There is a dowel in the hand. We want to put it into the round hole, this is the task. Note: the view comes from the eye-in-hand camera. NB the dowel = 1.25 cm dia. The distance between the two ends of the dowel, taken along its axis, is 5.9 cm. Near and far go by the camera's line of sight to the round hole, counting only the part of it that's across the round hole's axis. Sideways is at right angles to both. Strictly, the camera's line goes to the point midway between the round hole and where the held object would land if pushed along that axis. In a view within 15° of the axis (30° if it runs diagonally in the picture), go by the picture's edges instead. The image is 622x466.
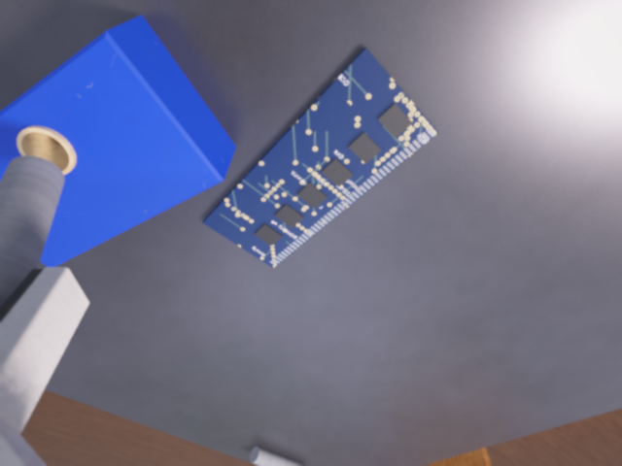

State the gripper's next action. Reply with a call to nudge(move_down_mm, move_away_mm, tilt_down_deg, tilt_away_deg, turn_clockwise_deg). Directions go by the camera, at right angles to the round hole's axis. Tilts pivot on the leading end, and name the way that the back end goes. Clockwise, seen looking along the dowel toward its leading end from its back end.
nudge(-2.7, 4.2, -16, 5, 0)
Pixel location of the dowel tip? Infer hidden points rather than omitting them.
[37, 174]
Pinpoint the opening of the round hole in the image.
[45, 152]
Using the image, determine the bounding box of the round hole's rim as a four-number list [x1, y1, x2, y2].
[21, 132, 69, 172]
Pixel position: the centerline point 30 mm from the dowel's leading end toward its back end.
[3, 261]
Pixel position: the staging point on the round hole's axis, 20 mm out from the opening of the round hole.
[1, 188]
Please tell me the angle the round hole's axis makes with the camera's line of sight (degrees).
43 deg
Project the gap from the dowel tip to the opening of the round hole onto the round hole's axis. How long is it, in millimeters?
13 mm
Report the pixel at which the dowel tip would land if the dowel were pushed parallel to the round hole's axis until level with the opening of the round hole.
[62, 152]
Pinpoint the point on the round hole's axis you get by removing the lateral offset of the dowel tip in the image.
[18, 174]
